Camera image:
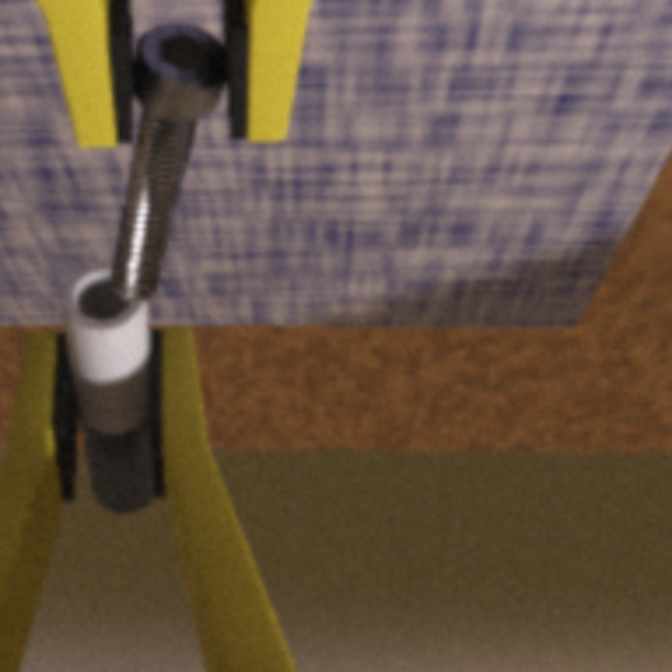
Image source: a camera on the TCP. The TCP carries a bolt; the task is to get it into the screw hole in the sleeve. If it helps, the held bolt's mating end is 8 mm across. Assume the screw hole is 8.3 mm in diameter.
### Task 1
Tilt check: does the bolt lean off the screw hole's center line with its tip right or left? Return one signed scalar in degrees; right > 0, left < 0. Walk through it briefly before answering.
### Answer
Tip at (134, 282)
50 mm back along its center line: (181, 62)
If it were straight, that would be at (114, 62)
The difference has a component of 66.2 px right
At about 7.67 px/mm, that's 66.2 / 7.67 = 8.6 mm
Its rear end leans asin(8.6 / 50) = 10° that way, so its tip points left
=> -10
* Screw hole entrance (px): (102, 295)
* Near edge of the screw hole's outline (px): (104, 317)
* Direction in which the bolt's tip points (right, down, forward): [-0.15, 0.68, 0.72]
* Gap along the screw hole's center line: 3.3 mm
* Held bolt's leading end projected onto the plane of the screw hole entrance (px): (135, 293)
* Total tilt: 10 degrees
